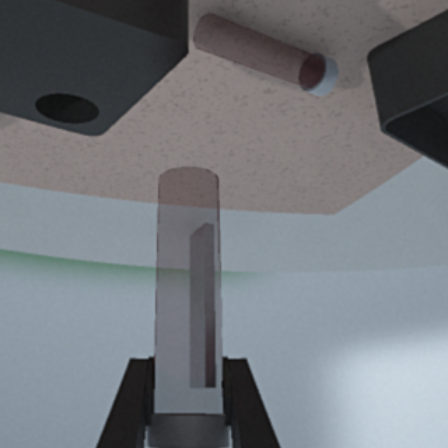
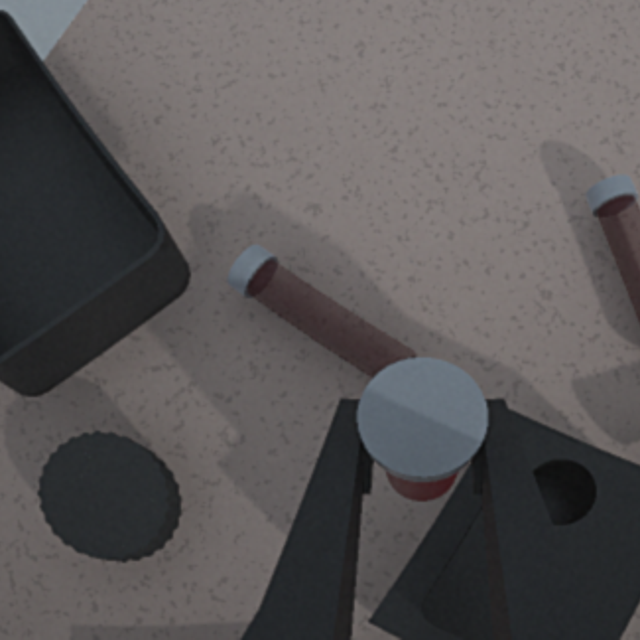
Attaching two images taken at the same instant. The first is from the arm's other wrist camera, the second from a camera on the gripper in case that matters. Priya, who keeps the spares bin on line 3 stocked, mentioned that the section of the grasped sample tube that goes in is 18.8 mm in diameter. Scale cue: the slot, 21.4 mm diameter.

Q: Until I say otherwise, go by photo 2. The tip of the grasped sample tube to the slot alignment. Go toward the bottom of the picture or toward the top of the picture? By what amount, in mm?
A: down, 6 mm
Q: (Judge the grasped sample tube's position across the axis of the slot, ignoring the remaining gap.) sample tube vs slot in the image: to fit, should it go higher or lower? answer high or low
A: low
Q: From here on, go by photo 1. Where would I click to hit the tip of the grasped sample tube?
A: (188, 176)
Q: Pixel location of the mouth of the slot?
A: (67, 109)
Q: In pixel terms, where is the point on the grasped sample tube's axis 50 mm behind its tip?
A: (188, 334)
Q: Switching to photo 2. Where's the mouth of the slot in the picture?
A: (560, 492)
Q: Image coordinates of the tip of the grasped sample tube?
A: (421, 469)
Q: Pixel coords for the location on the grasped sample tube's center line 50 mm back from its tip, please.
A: (422, 443)
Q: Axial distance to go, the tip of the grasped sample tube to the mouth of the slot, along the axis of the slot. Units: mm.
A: 20 mm
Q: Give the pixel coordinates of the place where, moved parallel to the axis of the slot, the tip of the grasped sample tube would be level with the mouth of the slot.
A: (421, 478)
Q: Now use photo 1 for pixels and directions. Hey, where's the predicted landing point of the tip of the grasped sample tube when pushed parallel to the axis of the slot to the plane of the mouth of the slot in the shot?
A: (188, 119)
